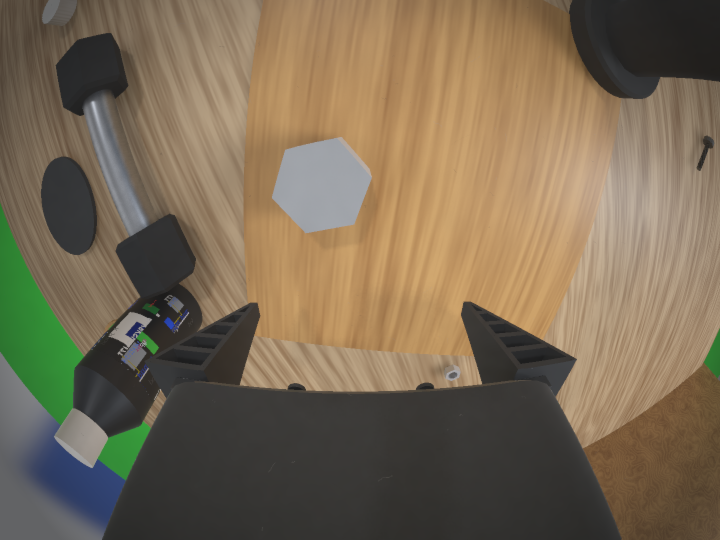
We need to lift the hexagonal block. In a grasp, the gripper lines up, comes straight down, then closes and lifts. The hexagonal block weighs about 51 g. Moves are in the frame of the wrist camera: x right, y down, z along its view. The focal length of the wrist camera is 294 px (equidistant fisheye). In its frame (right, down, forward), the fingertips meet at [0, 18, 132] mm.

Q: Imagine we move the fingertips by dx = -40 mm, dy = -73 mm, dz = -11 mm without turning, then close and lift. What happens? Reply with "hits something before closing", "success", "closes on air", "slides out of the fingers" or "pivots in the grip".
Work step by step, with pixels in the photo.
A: Open fingertips: [184, 161] and [378, 146]
Their height above the table: 42 mm
Way in: clear.
Between the pads: nothing. They close 8 mm short of it.
Answer: closes on air
